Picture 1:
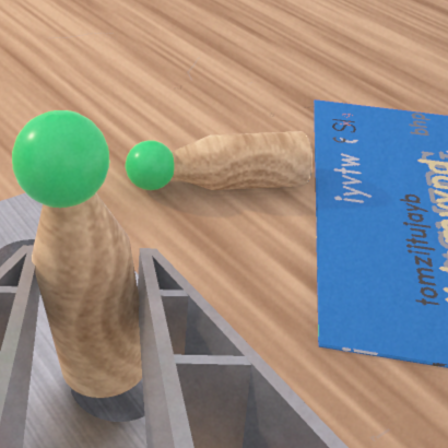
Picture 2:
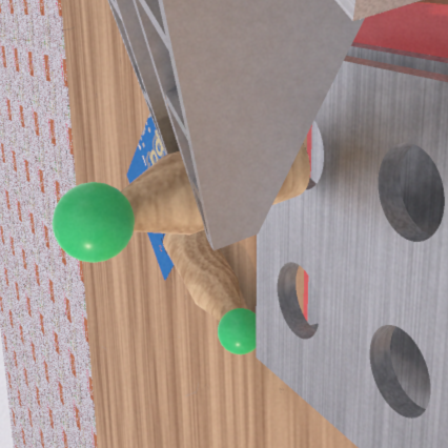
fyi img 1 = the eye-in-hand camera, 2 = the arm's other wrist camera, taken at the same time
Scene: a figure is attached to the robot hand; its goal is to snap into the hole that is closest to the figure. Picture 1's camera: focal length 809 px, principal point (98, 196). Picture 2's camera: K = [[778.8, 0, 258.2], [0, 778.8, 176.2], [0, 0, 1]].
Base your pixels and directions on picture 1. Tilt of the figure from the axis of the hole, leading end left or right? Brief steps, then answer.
Leading end at (105, 363)
50 mm back along its center line: (55, 135)
If it were straight, that would be at (115, 132)
The difference has a component of 59.9 px left
At about 6.89 px/mm, that's 59.9 / 6.89 = 8.7 mm
Its tail end leans asin(8.7 / 50) = 10° that way, so its leading end points right
Final answer: right
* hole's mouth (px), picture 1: (117, 381)
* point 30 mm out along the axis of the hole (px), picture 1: (125, 261)
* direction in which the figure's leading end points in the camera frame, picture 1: [0.15, 0.79, 0.60]
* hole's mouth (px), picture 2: (300, 149)
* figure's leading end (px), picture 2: (286, 159)
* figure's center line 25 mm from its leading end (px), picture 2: (189, 191)
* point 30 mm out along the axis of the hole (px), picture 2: (174, 167)
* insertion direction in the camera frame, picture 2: [0.87, -0.14, 0.48]
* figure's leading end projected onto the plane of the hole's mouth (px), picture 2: (305, 157)
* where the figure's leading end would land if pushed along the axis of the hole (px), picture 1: (104, 381)
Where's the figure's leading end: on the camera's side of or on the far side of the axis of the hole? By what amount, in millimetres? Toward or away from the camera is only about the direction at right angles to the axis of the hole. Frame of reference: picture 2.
1.6 mm to the camera's side
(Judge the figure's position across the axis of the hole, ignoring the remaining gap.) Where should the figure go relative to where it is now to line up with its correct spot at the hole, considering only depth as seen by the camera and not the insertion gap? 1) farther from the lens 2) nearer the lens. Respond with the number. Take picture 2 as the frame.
1
